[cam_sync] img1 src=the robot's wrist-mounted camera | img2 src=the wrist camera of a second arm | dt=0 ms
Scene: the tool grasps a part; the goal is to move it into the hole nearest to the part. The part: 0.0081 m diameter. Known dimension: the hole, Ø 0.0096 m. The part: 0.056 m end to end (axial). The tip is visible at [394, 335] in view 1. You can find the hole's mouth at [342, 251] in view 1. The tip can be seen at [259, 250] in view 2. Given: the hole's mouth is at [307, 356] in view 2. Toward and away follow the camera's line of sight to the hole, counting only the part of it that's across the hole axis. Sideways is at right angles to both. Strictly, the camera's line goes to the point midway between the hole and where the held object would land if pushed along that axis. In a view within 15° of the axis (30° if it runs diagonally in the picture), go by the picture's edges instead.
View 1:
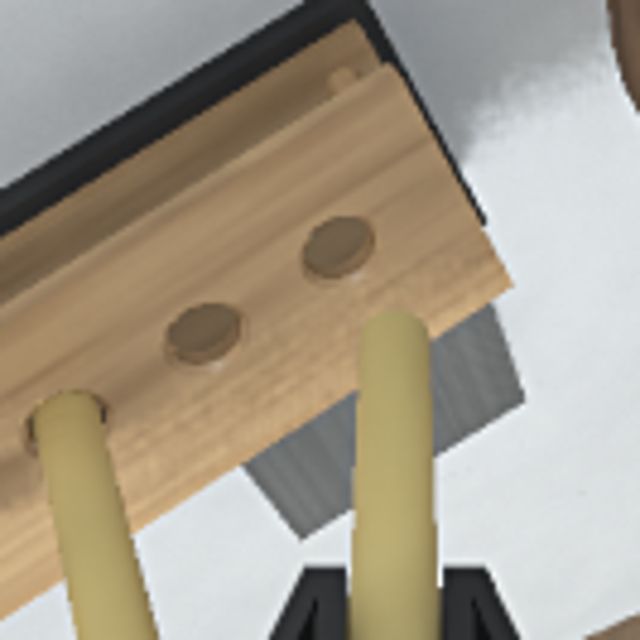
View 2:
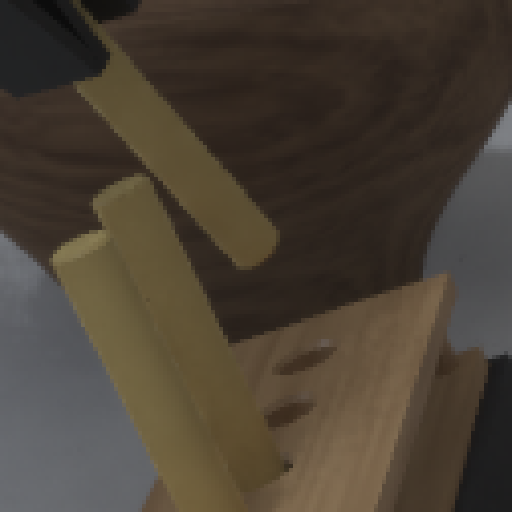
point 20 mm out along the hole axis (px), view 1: [399, 346]
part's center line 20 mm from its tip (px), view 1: [394, 457]
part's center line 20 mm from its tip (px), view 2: [176, 156]
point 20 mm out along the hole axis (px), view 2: [252, 238]
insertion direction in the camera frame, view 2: [0.36, 0.80, 0.47]
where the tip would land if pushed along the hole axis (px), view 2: [307, 355]
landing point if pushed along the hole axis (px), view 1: [344, 251]

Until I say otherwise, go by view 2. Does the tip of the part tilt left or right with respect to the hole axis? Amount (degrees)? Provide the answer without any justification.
15 degrees right

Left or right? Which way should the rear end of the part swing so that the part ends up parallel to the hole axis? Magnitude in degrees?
15 degrees right

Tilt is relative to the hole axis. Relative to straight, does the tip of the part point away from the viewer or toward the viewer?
away

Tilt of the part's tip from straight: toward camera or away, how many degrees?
Away, 15°

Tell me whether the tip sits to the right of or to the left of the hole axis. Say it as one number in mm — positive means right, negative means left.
0
